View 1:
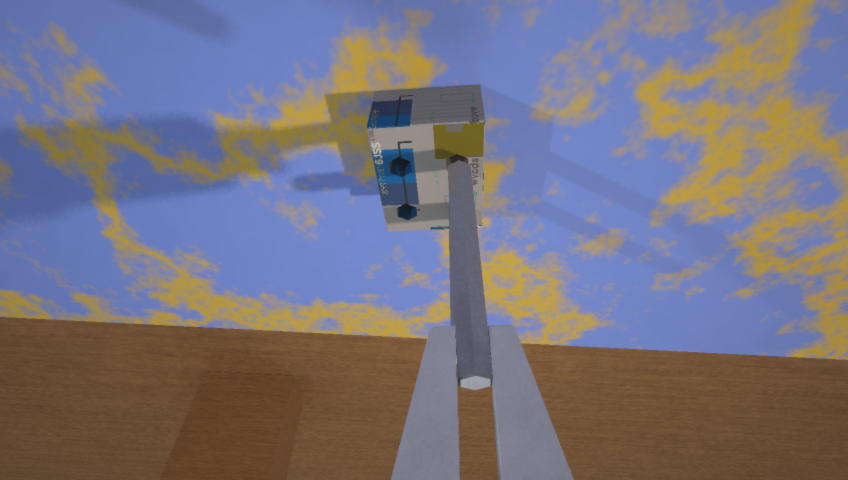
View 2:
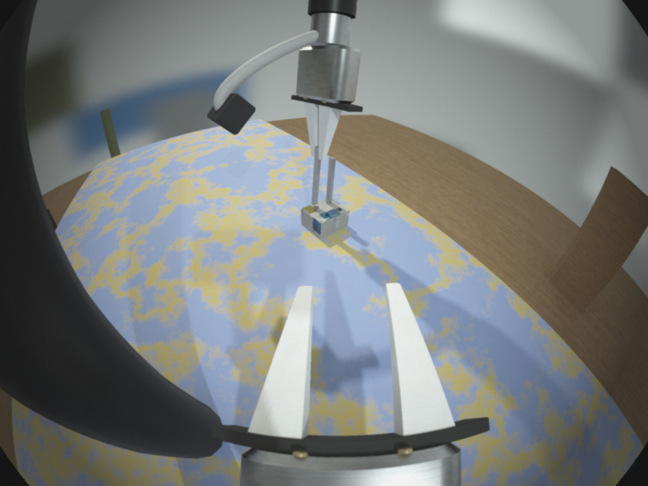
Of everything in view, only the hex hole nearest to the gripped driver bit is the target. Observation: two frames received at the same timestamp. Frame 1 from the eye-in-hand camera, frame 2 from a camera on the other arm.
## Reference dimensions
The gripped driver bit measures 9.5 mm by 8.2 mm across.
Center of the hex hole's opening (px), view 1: [457, 164]
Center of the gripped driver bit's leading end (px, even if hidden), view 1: [459, 169]
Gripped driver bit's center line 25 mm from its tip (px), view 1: [462, 218]
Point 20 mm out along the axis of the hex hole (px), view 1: [458, 198]
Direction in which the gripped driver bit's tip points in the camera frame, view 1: [0.01, -0.75, 0.67]
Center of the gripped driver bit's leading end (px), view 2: [314, 203]
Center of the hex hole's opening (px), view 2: [315, 207]
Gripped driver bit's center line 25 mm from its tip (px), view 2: [315, 187]
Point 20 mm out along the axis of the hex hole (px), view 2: [316, 194]
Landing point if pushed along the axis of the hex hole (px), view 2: [314, 207]
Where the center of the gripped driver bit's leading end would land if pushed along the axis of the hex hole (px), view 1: [458, 158]
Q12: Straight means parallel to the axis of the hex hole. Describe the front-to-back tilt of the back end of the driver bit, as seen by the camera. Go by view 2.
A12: Leaning away from the camera
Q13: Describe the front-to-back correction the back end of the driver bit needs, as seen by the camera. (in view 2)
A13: Leaning toward the camera
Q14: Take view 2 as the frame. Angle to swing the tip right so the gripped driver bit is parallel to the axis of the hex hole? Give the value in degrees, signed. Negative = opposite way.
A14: 1
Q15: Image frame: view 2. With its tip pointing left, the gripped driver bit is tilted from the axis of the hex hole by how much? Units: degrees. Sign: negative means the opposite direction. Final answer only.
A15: 1
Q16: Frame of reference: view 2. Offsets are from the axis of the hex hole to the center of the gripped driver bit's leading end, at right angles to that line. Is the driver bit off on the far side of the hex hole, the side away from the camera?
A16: No
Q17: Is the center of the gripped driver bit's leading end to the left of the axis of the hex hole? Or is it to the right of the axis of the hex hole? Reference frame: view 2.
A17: Left
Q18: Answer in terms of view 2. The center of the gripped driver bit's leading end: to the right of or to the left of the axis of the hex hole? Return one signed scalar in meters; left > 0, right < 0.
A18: 0.0024
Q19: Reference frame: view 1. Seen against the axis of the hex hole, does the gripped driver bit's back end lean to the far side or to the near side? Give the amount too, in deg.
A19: Far side, 3°
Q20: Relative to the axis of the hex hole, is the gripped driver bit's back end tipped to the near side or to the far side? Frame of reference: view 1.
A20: Far side
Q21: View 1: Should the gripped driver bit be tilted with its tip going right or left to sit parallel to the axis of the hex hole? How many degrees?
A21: Right, 1°
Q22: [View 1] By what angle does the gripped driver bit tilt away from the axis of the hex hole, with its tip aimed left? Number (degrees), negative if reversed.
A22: 1
